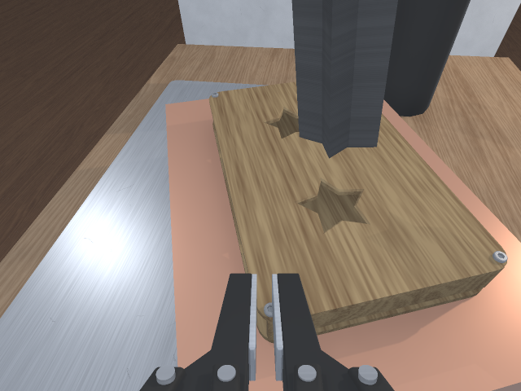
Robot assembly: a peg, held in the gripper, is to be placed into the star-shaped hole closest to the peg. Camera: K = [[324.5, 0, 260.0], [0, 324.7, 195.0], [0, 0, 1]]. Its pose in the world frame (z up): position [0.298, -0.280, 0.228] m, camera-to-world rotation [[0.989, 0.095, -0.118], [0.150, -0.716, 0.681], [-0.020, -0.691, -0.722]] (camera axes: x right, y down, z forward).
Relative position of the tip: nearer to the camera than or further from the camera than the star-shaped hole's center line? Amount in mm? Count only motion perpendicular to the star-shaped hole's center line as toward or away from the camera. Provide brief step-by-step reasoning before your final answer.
Tip at [339, 136], star-shaped hole at [334, 204]
Gap along the axis ≈ 38.6 mm
Pushed straight in, it lands at [328, 193]
Its miss has a component of 9.4 px further from the camera
Scale that way ≈ 1.3 px/mm
Offset = 9.4 / 1.3 = 7.2 mm
So: 7.2 mm further

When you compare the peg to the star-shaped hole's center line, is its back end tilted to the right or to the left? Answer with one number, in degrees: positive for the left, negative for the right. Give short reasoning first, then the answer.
Tip at [339, 136]
50 mm back along its center line: [344, 22]
If it were straight, that would be at [360, 23]
The difference has a component of 16.2 px to the left
At about 2.79 px/mm, that's 16.2 / 2.79 = 5.8 mm
Its back end leans asin(5.8 / 50) = 7° that way, so its tip points to the right
So: +7

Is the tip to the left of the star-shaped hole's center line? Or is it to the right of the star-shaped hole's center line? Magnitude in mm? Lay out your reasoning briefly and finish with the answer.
Tip at [339, 136], star-shaped hole at [334, 204]
Gap along the axis ≈ 38.6 mm
Pushed straight in, it lands at [328, 193]
Its miss has a component of 7.4 px to the left
Scale that way ≈ 1.85 px/mm
Offset = 7.4 / 1.85 = 4.0 mm
So: 4.0 mm left

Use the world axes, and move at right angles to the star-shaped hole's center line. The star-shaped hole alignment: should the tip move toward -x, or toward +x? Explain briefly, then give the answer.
Move to the right ≈ 4.0 mm, along [0.99, -0.14, 0.00]
Move further from the camera ≈ -7.2 mm, along [0.14, 0.99, 0.00]
x: 4.0 × 0.99 + -7.2 × 0.14 = 3.0 mm
So: +x

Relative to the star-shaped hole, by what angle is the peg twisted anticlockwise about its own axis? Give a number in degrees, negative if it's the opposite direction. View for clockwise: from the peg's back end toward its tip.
0

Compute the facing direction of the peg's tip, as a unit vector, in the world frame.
[0.11, -0.03, -0.99]

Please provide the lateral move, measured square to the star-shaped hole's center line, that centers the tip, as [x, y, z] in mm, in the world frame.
[3.0, -7.7, 0.0]

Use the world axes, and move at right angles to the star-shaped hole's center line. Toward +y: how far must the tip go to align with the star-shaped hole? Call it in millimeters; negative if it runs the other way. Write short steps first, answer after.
Move to the right ≈ 4.0 mm, along [0.99, -0.14, 0.00]
Move further from the camera ≈ -7.2 mm, along [0.14, 0.99, 0.00]
y: 4.0 × -0.14 + -7.2 × 0.99 = -7.7 mm
So: -7.7
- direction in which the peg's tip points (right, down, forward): [0.13, 0.72, 0.68]
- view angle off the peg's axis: 56°
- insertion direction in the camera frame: [0.02, 0.69, 0.72]
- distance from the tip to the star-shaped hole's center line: 8.3 mm
